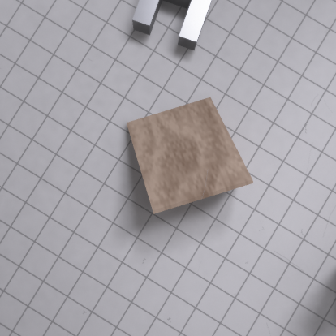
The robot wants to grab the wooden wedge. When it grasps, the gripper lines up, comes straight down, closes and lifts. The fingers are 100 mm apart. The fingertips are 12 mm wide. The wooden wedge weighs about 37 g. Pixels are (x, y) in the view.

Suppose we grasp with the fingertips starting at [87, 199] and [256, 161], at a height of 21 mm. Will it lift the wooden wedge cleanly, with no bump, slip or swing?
Yes.
